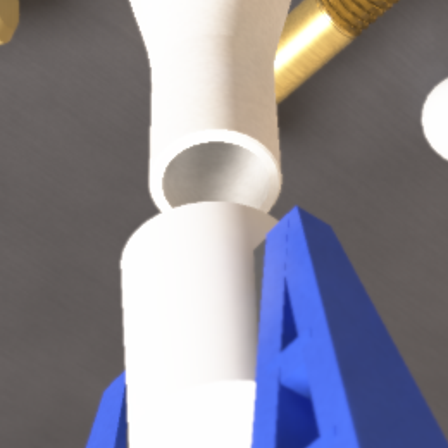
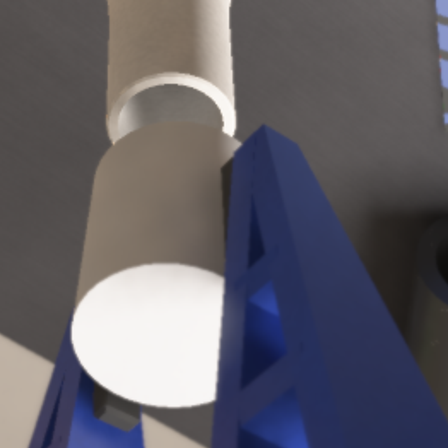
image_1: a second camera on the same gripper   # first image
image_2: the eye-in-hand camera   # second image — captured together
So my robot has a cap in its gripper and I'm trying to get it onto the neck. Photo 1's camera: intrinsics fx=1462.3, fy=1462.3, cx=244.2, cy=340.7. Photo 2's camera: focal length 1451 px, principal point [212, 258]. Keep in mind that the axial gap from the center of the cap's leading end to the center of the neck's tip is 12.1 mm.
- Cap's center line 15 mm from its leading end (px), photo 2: [173, 279]
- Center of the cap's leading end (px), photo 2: [179, 190]
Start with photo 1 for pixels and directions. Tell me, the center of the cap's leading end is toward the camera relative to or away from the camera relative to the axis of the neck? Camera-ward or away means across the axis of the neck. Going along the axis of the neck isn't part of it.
Away
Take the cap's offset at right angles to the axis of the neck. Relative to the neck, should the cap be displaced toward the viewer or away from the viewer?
Toward the viewer
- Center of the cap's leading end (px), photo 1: [209, 261]
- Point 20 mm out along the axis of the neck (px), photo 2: [172, 246]
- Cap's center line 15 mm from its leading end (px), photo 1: [219, 370]
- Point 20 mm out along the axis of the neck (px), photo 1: [218, 306]
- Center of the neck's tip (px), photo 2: [170, 125]
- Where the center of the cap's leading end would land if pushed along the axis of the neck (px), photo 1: [207, 190]
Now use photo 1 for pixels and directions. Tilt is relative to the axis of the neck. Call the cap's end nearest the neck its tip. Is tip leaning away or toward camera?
toward
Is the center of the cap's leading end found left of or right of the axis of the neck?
Left
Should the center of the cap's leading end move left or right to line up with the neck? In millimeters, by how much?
Right, 0.9 mm
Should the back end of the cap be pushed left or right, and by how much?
Left, 3°
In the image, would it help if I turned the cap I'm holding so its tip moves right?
Yes
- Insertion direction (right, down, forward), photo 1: [-0.03, -0.71, 0.70]
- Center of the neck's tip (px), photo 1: [215, 184]
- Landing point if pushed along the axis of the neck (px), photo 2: [178, 120]
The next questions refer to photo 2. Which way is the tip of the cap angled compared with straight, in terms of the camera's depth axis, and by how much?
Away from the camera, 6°
